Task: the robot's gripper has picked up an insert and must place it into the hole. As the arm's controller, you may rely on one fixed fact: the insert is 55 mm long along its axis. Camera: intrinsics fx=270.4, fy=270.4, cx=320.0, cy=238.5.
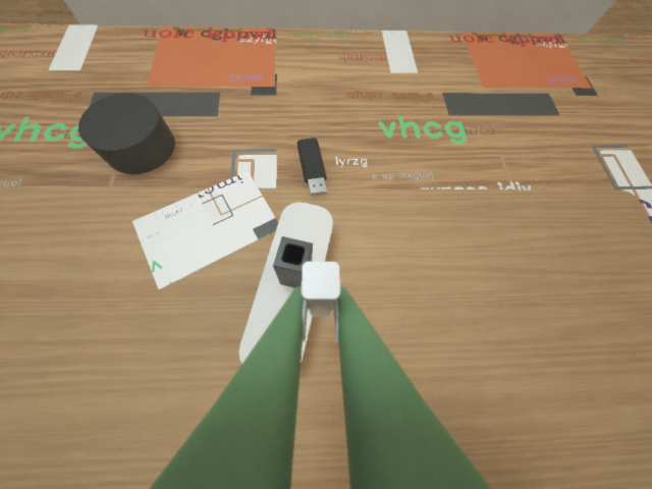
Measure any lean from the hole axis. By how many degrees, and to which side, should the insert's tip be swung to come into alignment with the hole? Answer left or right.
3 degrees, left
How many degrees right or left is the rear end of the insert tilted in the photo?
3° left.
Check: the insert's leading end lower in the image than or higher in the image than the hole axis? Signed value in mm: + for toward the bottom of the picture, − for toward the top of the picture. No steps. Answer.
23.1
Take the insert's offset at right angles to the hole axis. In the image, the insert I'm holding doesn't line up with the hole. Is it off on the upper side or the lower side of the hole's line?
lower
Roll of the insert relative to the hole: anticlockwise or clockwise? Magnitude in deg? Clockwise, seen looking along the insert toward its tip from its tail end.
Anticlockwise, 13 degrees
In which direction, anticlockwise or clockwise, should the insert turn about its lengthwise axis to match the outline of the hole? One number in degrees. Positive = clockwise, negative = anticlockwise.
13
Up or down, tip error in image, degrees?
Up 2°
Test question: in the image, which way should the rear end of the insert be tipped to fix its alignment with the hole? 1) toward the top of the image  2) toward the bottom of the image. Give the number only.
1
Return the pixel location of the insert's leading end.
(320, 306)
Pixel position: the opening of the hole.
(293, 254)
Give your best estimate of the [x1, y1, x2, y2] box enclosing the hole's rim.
[281, 243, 305, 265]
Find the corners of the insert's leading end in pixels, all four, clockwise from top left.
(310, 295), (330, 295), (330, 316), (309, 316)
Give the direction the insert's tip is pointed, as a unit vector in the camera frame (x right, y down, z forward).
[0.00, 0.34, 0.94]
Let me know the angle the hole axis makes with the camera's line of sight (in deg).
19 degrees
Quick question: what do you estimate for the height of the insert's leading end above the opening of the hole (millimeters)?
0.5 mm
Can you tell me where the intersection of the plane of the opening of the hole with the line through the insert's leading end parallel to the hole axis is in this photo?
(320, 306)
